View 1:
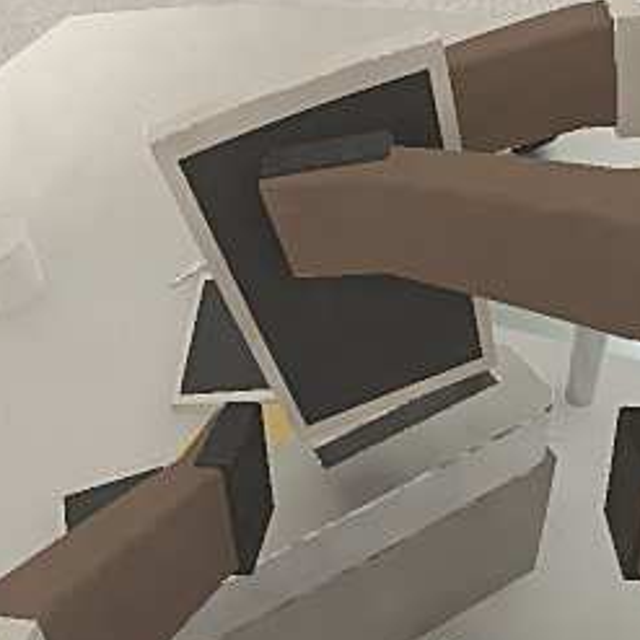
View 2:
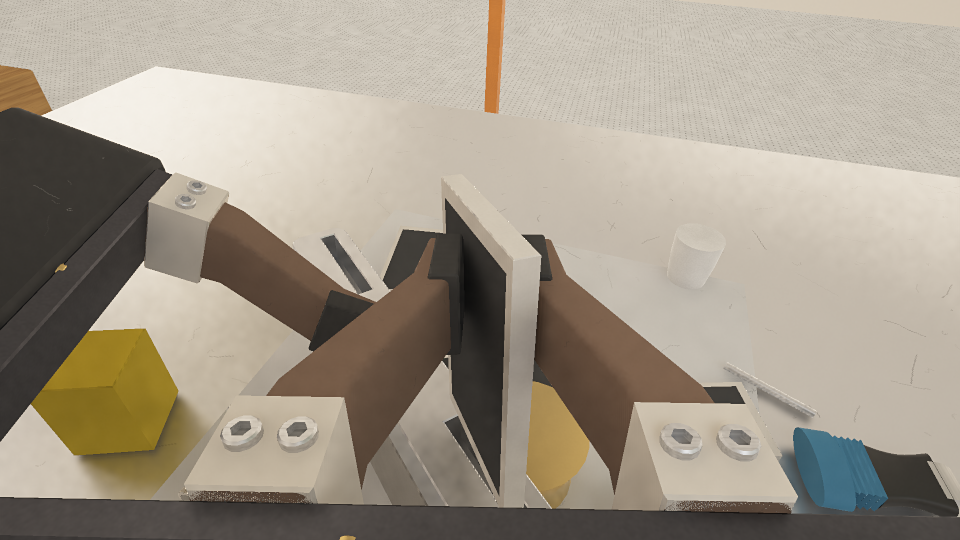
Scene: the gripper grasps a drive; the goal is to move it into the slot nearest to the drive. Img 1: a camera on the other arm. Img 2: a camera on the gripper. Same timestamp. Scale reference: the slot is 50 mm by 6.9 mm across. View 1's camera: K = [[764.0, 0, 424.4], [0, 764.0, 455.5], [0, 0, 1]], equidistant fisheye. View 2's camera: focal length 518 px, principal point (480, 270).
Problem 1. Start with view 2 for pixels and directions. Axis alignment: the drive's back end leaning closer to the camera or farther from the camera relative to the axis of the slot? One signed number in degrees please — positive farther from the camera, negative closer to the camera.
8.2
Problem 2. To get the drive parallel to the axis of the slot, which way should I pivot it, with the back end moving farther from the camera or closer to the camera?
closer
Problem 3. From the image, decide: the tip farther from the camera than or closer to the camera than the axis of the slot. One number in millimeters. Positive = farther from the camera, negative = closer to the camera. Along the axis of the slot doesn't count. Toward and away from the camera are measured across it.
2.2
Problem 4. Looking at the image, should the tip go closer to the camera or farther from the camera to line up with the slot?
closer
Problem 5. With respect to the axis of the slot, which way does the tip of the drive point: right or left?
right
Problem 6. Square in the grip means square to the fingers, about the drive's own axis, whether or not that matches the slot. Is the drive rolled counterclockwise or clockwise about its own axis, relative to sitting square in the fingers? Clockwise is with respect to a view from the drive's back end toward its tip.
counterclockwise
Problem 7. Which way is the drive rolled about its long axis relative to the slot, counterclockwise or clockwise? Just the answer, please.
clockwise
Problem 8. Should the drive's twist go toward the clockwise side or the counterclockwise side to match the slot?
counterclockwise
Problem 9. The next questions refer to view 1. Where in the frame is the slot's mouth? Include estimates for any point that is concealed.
(408, 413)
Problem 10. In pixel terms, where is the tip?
(395, 395)
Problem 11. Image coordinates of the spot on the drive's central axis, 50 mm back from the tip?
(341, 231)
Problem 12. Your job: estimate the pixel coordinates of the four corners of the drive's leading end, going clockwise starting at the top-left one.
(294, 424), (487, 348), (497, 366), (300, 444)
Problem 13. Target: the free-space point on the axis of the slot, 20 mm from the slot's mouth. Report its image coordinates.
(404, 358)
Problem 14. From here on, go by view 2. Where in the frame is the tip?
(482, 447)
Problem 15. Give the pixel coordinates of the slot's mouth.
(490, 472)
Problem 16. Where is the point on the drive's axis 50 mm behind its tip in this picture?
(483, 322)
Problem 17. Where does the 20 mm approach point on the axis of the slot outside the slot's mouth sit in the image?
(494, 438)
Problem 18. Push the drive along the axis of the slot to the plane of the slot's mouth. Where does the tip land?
(481, 465)
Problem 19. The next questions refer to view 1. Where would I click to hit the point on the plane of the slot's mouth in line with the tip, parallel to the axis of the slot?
(398, 423)
